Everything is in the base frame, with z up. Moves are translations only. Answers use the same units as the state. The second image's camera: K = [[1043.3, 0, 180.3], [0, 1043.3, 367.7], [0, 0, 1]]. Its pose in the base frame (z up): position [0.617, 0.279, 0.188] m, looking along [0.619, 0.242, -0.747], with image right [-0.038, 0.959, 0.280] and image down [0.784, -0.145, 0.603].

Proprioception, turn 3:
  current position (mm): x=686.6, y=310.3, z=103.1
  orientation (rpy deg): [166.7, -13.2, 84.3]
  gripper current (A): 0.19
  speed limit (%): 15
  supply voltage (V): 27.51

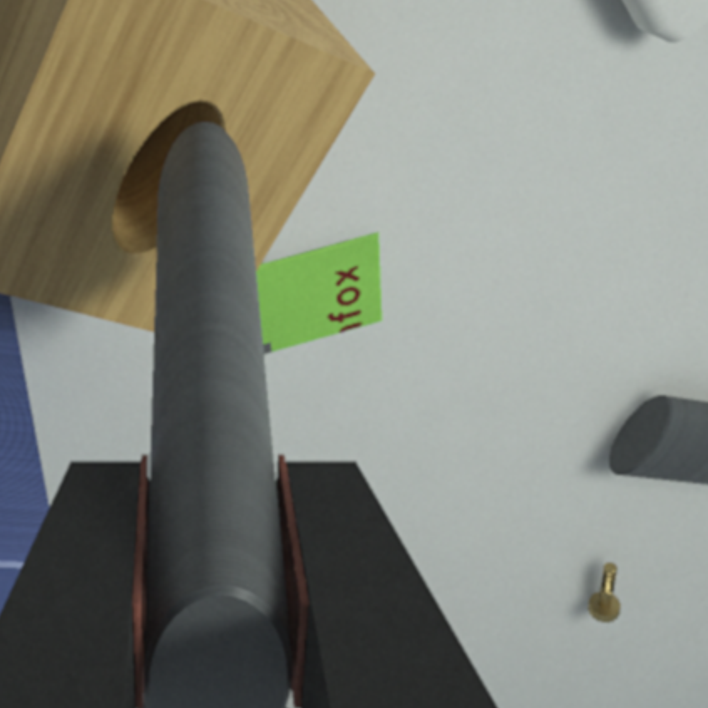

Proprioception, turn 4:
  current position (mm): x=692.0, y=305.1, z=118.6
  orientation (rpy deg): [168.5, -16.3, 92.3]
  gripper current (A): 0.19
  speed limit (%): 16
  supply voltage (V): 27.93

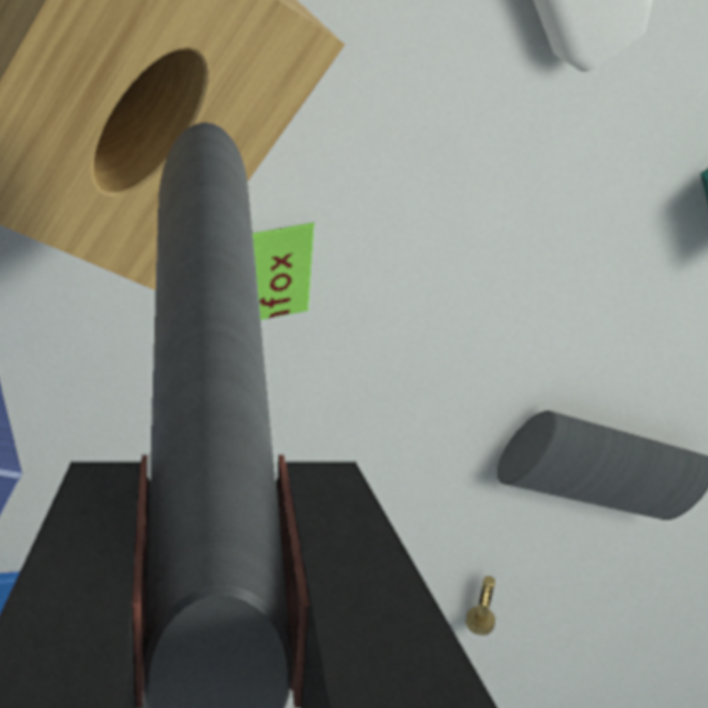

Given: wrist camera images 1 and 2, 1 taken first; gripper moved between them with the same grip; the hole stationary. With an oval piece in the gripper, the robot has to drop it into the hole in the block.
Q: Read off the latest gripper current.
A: 0.19 A

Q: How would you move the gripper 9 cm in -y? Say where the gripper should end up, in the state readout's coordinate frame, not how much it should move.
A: x=692.0, y=215.1, z=118.6

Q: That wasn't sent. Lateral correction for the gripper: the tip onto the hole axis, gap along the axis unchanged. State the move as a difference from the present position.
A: x=1.0, y=-0.1, z=0.0

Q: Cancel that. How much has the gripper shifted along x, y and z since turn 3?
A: x=5.4, y=-5.2, z=15.5
